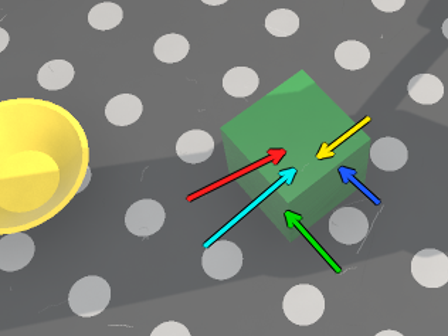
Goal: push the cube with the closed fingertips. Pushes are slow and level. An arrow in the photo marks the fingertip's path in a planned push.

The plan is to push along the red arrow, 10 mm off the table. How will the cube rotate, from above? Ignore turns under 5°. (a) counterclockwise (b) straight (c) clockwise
c

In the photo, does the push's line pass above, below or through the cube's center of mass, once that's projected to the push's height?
Above it

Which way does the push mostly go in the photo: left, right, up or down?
right

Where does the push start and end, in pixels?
From (189, 198) to (282, 151)
